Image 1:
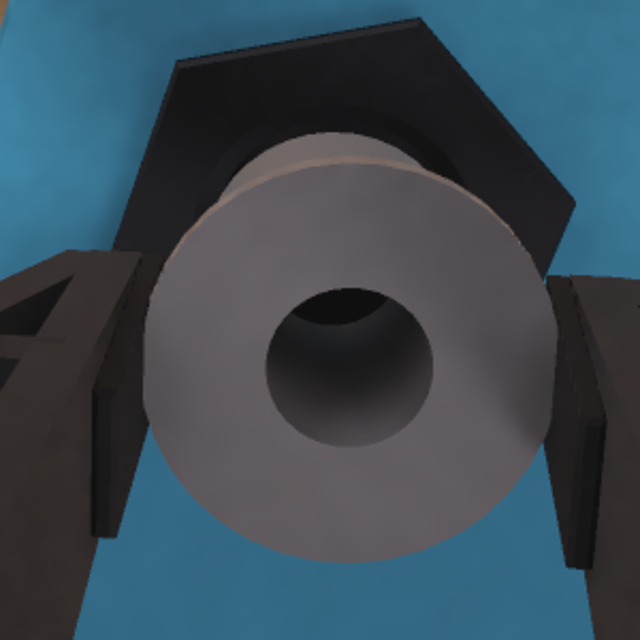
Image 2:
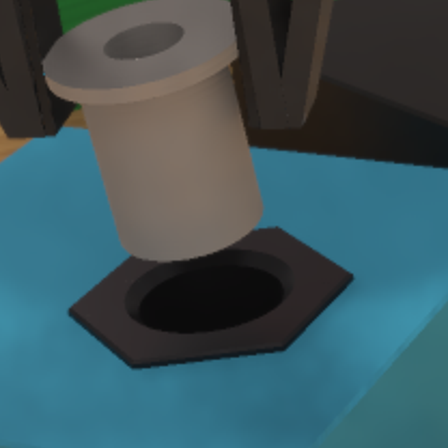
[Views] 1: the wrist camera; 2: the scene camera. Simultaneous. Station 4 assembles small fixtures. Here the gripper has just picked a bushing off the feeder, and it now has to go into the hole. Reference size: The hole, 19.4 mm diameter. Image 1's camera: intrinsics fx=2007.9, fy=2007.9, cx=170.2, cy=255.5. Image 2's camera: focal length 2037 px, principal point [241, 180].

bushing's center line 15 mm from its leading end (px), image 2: [164, 119]
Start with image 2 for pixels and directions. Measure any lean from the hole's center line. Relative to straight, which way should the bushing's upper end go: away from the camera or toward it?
Its upper end should go away from the camera.
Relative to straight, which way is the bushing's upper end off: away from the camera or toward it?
Its upper end is off toward the camera.
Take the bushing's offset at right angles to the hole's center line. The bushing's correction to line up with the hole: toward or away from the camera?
Away
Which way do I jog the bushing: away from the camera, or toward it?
away
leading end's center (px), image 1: [332, 259]
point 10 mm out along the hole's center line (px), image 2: [197, 222]
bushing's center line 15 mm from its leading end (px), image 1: [341, 317]
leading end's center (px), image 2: [191, 222]
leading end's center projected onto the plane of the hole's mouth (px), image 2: [204, 299]
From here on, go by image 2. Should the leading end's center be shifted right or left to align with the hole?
right
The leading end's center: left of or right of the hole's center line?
left
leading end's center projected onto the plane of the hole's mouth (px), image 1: [336, 214]
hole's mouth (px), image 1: [334, 244]
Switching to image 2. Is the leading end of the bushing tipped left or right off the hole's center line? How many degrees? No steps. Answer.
4.5° right
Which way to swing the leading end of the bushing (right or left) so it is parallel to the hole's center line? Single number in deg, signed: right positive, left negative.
-4.5
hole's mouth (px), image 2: [209, 289]
